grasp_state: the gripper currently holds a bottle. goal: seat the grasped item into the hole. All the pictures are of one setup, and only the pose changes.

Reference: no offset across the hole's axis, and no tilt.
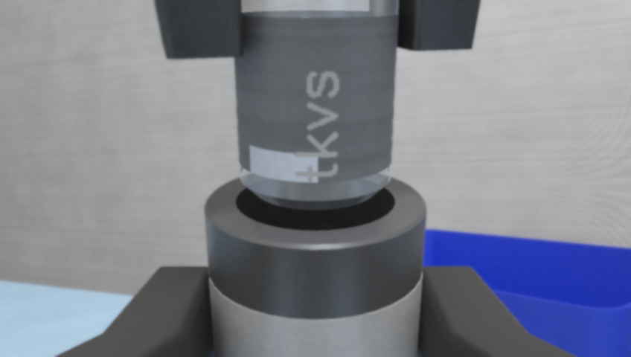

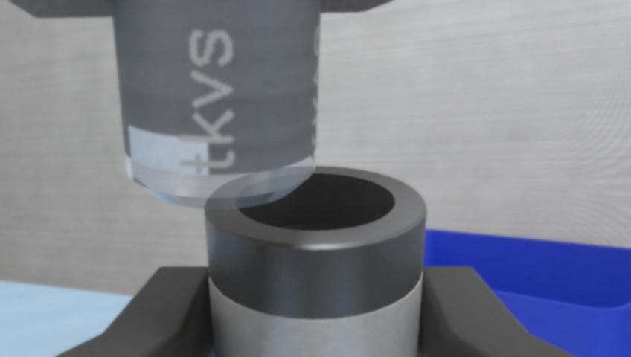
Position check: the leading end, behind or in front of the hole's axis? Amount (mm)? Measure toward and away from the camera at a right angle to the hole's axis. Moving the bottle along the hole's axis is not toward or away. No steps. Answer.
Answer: In front, 12.2 mm

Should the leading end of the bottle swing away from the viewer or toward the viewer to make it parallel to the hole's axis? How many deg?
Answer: Toward, 1.1 degrees

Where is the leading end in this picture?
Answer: [223, 180]

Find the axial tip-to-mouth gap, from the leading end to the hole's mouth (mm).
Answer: 7.2 mm

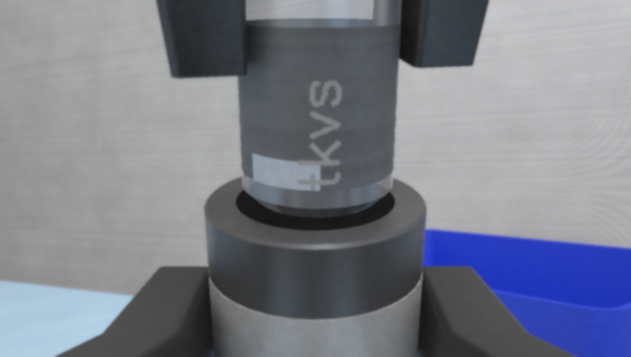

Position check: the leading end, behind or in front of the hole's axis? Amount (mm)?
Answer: Behind, 0.1 mm

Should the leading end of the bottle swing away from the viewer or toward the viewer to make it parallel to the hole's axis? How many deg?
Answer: Away, 0.1 degrees

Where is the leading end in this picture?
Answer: [317, 194]

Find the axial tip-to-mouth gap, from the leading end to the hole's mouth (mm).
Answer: 0.5 mm

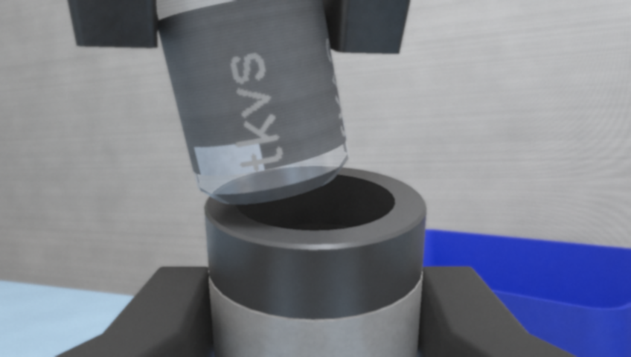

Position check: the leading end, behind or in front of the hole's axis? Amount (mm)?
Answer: In front, 1.6 mm

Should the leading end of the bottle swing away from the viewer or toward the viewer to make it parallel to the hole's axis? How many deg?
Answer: Away, 5.2 degrees

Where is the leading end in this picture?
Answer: [276, 183]

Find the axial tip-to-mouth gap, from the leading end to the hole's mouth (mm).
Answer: 2.8 mm

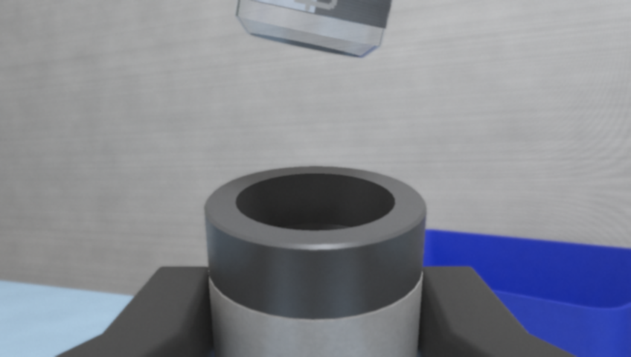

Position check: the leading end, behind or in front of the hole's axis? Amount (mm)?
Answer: Behind, 6.5 mm

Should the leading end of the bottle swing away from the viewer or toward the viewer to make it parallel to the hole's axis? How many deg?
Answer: Away, 2.9 degrees

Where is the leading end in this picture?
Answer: [305, 45]

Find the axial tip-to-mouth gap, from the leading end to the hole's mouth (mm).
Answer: 20.3 mm

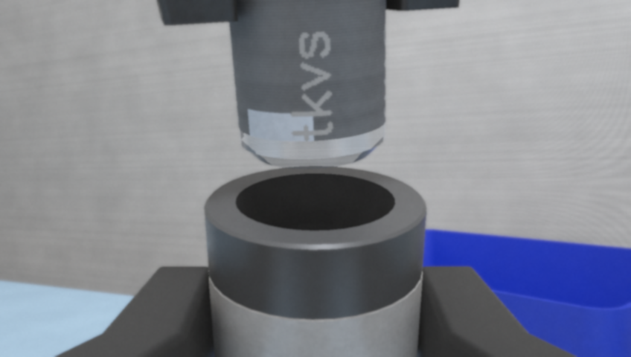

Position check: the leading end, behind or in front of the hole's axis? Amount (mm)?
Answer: Behind, 4.4 mm

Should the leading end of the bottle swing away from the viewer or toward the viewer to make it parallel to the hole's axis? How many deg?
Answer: Toward, 0.8 degrees

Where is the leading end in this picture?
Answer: [313, 150]

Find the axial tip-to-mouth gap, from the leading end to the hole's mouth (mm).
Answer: 5.6 mm

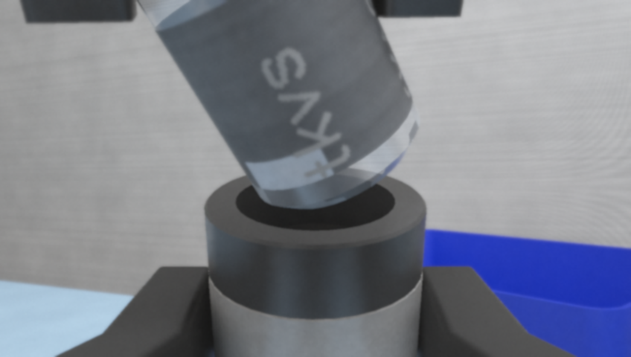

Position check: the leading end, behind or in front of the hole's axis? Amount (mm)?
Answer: In front, 10.0 mm

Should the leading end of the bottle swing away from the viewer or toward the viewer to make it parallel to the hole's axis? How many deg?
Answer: Toward, 10.9 degrees

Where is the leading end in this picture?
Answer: [343, 162]

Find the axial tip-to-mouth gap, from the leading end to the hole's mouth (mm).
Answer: 8.3 mm

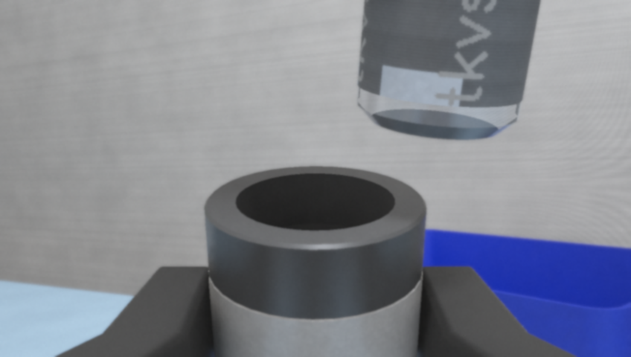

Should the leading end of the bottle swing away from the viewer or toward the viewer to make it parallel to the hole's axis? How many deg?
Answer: 0.0 degrees

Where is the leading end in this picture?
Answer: [433, 122]

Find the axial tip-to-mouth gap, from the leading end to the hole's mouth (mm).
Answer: 11.1 mm
